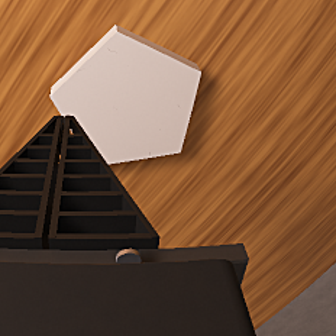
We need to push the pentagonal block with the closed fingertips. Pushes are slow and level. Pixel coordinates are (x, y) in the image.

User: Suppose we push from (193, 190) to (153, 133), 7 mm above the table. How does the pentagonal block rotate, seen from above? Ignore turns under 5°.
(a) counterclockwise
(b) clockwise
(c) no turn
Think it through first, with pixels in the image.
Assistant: In the image, it goes mostly up.
The center of mass is at (128, 101).
The push's line passes through the center of mass.
Pushing up, through the center of mass, slides it with almost no turn.
Answer: c
